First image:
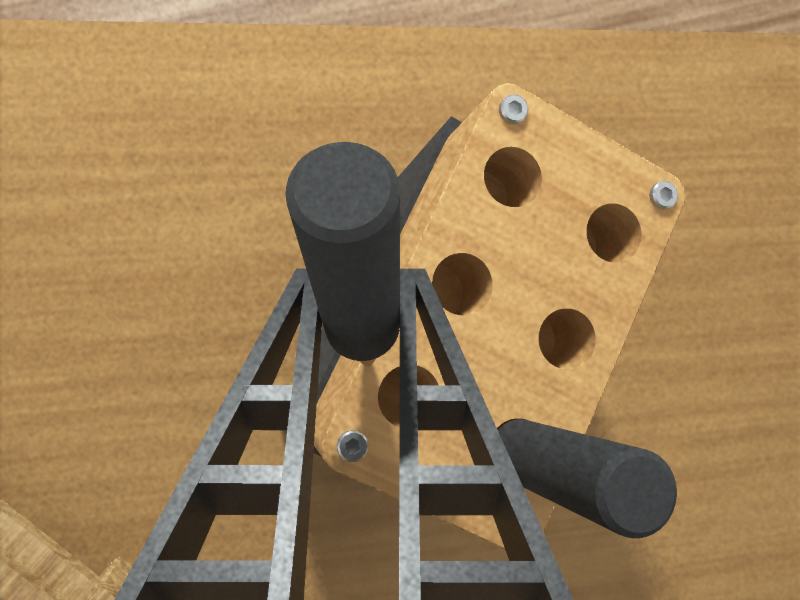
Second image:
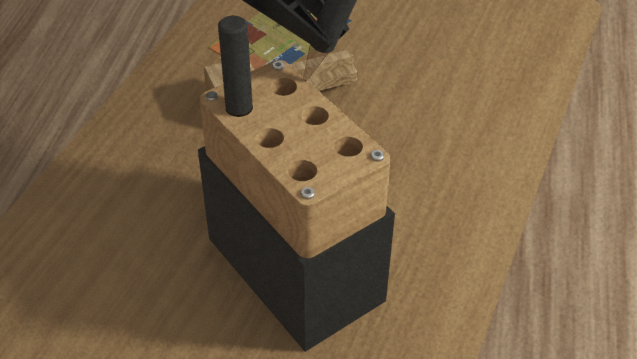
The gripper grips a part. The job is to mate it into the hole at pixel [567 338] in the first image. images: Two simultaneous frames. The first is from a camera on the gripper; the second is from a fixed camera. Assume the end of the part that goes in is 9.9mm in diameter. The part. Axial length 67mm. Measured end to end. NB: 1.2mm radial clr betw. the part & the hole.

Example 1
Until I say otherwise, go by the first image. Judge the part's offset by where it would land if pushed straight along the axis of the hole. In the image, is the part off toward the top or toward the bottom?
Bottom
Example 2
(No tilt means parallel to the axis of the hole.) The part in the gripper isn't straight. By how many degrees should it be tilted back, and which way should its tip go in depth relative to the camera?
12°, tip toward the camera
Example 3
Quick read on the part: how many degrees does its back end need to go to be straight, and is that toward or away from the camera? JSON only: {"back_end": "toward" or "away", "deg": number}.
{"back_end": "away", "deg": 12}
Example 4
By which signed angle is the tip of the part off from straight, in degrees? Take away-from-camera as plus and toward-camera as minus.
+12°
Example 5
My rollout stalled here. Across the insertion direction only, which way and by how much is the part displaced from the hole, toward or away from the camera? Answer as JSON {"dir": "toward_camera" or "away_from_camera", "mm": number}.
{"dir": "toward_camera", "mm": 41}
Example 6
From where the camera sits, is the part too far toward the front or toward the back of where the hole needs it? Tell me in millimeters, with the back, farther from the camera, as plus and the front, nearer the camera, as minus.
-41 mm
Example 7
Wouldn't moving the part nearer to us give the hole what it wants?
No
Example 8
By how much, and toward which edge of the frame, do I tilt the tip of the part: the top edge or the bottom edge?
17° toward the top edge
